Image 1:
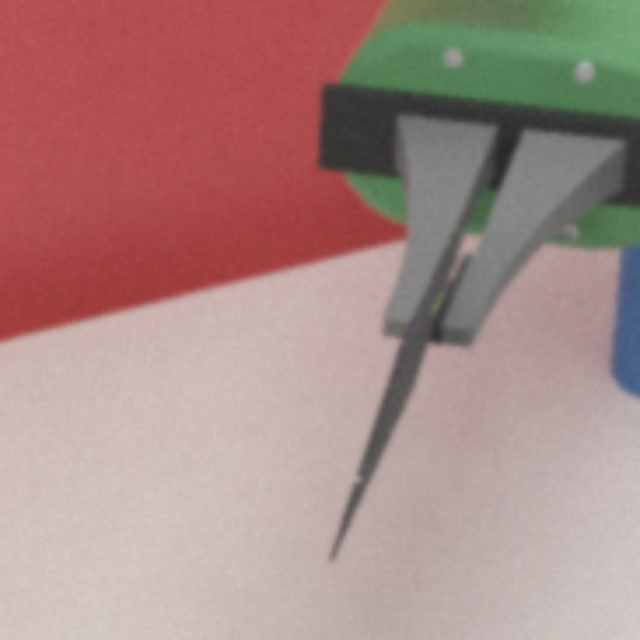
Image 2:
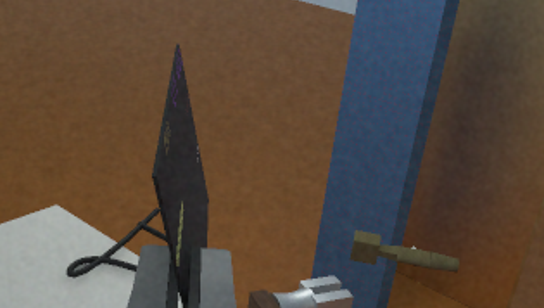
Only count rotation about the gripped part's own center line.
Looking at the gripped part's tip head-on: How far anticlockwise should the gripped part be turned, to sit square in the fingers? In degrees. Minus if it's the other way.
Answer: 13
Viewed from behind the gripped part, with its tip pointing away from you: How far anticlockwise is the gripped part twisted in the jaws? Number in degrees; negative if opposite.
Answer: 13
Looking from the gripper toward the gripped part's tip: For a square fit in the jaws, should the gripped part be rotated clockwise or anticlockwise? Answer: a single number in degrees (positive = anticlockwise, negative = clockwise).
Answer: -13
